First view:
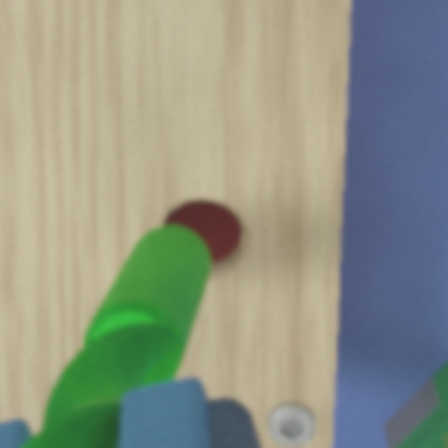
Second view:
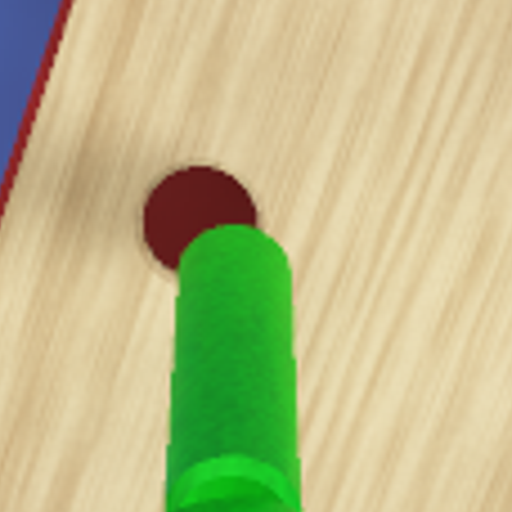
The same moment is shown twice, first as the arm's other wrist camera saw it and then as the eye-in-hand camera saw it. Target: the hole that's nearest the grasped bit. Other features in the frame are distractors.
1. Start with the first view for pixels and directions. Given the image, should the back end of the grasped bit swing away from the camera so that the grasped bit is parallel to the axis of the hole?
Yes
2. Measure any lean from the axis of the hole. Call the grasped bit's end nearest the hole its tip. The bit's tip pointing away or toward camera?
away
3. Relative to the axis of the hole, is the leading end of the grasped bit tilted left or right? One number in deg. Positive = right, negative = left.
5
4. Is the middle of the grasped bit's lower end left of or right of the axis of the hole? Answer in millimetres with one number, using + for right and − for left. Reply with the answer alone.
-3.8
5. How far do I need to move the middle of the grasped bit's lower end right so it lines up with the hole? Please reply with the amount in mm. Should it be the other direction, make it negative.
3.8
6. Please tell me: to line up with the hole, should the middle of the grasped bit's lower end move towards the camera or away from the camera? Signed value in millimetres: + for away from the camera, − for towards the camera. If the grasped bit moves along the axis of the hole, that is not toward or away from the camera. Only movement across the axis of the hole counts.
1.5
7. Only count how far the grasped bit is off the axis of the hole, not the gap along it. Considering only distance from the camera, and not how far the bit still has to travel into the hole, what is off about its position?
It is too close to the camera
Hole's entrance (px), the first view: [201, 239]
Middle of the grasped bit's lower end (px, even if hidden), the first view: [170, 263]
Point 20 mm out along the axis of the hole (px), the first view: [203, 319]
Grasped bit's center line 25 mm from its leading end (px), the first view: [148, 313]
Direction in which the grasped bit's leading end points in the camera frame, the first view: [0.18, -0.16, 0.97]
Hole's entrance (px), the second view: [199, 225]
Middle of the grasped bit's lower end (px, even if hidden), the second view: [234, 271]
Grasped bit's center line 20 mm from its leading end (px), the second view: [233, 382]
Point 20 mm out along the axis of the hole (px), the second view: [198, 260]
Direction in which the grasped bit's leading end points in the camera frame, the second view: [0.04, -0.49, 0.87]
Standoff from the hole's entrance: 9.4 mm
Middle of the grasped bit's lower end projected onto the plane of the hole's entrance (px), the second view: [233, 254]
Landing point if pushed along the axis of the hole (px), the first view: [171, 228]
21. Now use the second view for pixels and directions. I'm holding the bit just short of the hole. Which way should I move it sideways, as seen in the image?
Left.
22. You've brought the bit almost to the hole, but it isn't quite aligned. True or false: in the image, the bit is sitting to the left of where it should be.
False
